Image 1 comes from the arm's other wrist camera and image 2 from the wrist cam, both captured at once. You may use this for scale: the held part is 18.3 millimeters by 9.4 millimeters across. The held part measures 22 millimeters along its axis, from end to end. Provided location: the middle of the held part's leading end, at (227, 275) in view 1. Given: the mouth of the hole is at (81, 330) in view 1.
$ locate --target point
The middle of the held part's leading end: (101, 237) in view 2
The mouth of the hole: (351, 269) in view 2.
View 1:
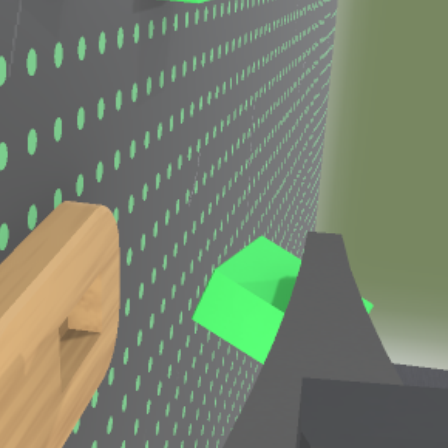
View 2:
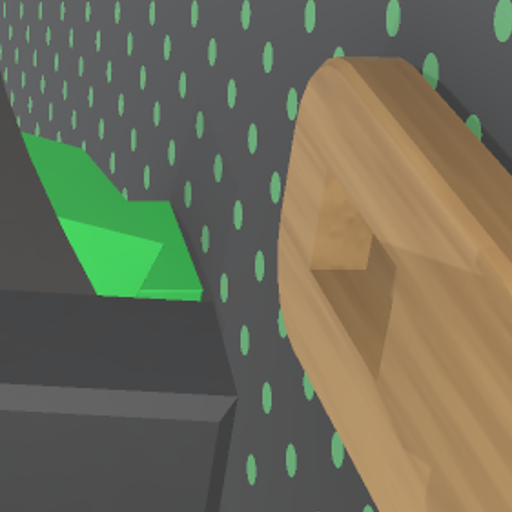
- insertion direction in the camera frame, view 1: [-0.99, -0.12, 0.04]
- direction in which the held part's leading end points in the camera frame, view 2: [0.85, 0.21, 0.49]
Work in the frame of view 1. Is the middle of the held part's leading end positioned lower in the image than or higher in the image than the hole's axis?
higher
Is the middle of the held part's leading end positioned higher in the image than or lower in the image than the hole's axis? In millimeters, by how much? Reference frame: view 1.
11 mm higher
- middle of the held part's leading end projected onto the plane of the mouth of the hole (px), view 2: (294, 238)
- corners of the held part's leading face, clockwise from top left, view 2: (84, 149), (165, 244), (119, 332), (43, 231)
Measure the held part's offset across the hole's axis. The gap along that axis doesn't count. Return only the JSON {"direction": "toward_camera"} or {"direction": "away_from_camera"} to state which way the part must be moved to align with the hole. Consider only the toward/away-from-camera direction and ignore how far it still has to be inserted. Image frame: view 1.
{"direction": "toward_camera"}
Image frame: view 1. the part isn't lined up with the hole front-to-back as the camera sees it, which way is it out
back, away from the camera
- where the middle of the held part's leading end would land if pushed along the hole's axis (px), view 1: (110, 260)
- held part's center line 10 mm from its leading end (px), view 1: (280, 308)
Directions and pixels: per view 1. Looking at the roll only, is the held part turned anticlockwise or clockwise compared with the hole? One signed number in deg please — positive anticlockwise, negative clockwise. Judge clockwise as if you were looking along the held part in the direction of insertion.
-1
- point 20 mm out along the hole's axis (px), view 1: (215, 347)
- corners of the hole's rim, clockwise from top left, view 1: (101, 271), (101, 332), (61, 394), (58, 328)
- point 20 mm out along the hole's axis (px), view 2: (124, 269)
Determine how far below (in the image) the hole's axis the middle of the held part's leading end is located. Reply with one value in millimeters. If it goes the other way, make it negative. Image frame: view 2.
-3
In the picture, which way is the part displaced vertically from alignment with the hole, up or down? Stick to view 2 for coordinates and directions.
Up
